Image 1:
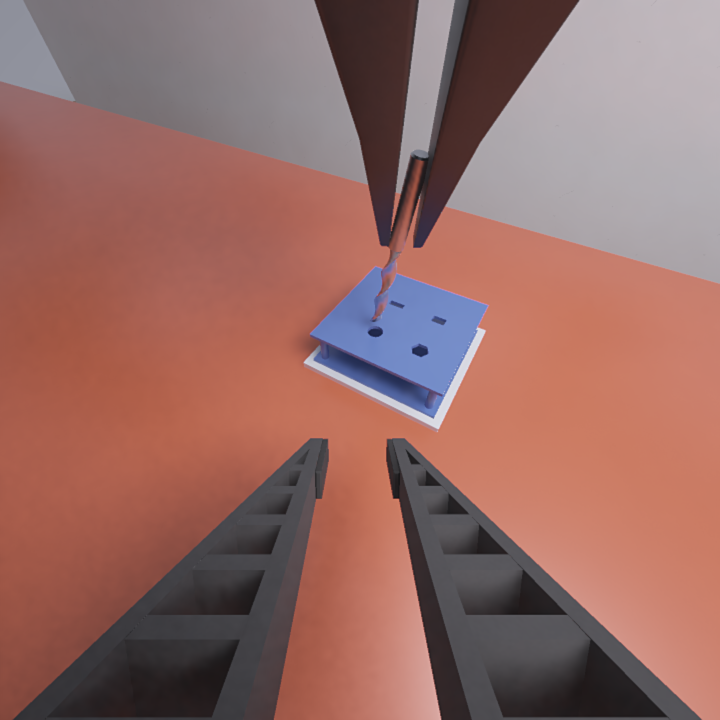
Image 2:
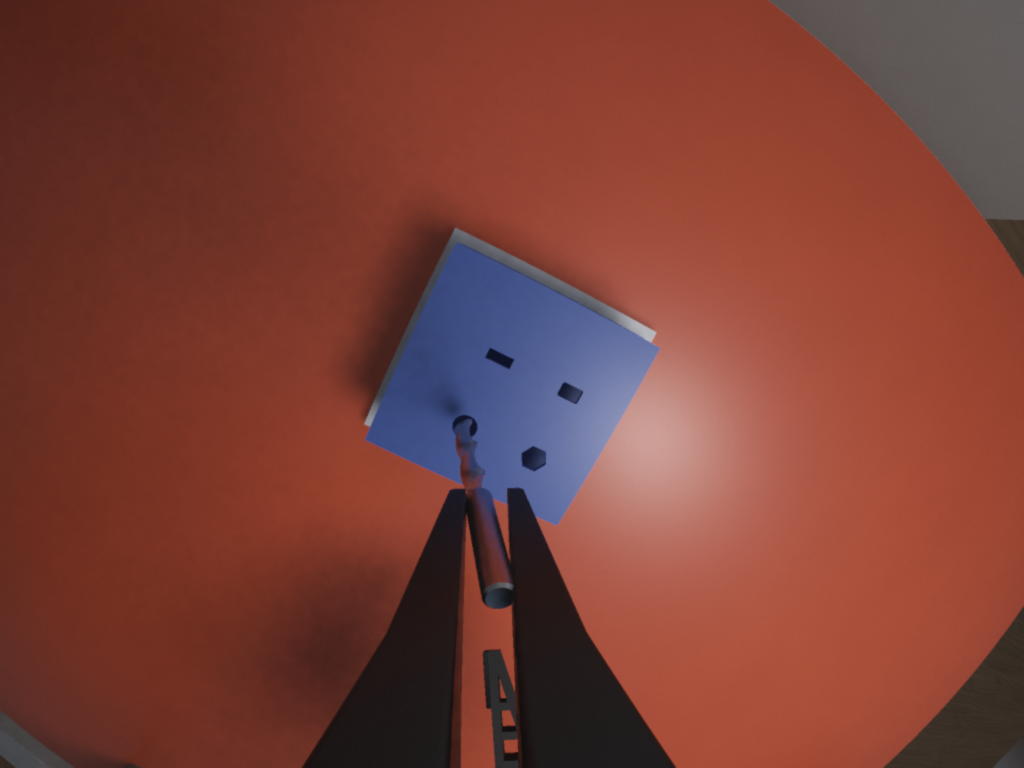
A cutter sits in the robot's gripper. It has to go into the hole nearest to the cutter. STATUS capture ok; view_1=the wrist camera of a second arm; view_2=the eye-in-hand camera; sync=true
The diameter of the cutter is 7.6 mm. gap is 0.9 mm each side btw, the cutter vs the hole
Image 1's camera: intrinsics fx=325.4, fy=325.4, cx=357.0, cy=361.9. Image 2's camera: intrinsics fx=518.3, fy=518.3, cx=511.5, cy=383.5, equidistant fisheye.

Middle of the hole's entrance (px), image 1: [375, 331]
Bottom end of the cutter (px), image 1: [375, 319]
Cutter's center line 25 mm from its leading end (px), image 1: [384, 286]
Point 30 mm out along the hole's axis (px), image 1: [378, 290]
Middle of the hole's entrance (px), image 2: [464, 427]
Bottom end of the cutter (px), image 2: [463, 425]
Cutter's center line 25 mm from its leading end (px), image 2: [469, 458]
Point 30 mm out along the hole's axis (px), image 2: [460, 458]
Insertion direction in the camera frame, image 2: [-0.04, -0.25, 0.97]
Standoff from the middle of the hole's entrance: 7.1 mm
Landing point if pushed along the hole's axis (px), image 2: [464, 419]
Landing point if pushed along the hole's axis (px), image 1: [375, 328]

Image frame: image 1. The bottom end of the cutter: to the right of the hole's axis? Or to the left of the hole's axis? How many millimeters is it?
Left, 0.2 mm

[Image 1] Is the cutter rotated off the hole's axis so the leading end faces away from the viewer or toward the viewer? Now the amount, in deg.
Away, 5°

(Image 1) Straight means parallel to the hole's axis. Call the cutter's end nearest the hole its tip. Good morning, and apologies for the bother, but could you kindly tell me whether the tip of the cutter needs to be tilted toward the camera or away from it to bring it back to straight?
Toward

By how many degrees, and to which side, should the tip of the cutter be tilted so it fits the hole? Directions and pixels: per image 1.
8° to the right

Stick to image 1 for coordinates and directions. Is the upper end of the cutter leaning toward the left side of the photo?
No

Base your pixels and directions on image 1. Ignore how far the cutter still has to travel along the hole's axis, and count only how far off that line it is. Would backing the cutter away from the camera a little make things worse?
Yes

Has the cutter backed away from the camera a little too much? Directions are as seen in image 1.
Yes

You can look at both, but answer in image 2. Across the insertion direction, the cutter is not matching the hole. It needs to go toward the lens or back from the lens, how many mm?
Back from the lens, 2.9 mm.

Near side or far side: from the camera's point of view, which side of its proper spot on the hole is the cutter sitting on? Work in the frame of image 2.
Near side
